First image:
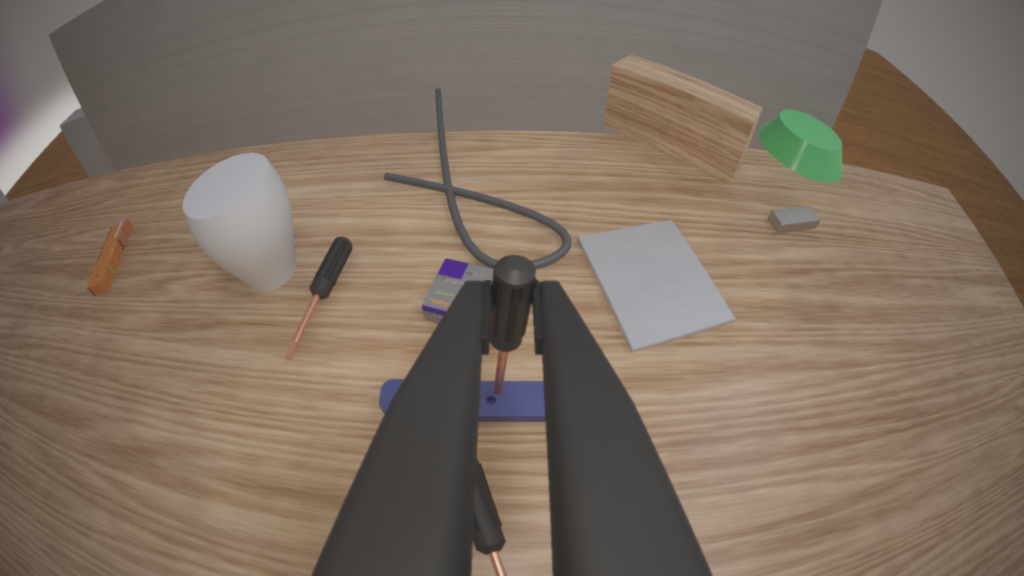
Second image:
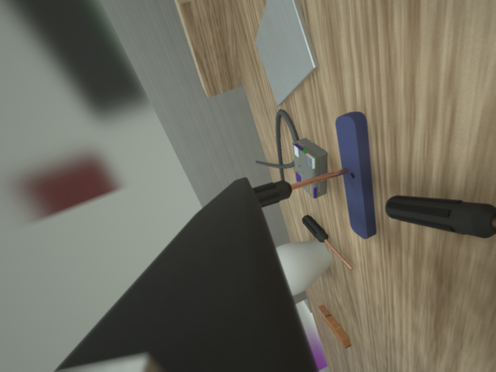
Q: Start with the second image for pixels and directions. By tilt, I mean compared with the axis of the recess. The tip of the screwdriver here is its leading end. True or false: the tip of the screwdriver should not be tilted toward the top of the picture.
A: False

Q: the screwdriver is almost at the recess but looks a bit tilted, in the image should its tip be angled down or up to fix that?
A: its tip should be angled up.

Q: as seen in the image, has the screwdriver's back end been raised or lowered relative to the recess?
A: it's been raised.

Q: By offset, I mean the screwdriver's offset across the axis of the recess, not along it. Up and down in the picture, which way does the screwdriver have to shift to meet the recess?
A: Down

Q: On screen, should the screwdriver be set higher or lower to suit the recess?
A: lower

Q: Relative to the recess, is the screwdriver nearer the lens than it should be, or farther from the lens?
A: Farther

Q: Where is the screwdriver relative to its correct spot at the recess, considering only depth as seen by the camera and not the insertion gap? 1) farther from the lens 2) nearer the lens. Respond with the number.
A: 1

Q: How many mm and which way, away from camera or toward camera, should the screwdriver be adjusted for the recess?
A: 2.2 mm toward the camera.
